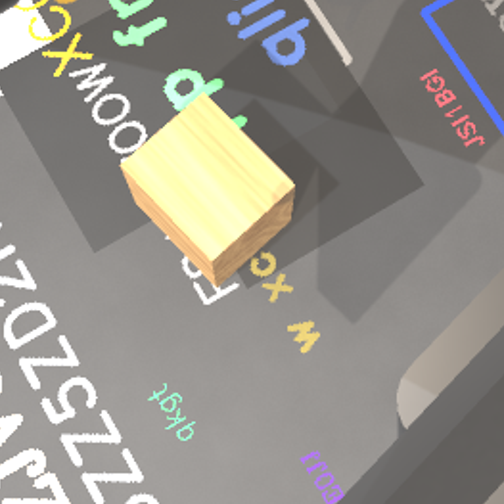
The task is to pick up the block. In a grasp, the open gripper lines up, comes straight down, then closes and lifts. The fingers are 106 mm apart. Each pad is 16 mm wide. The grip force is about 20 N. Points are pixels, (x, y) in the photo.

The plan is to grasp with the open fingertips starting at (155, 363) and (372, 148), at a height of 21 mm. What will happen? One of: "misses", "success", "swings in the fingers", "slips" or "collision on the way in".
success
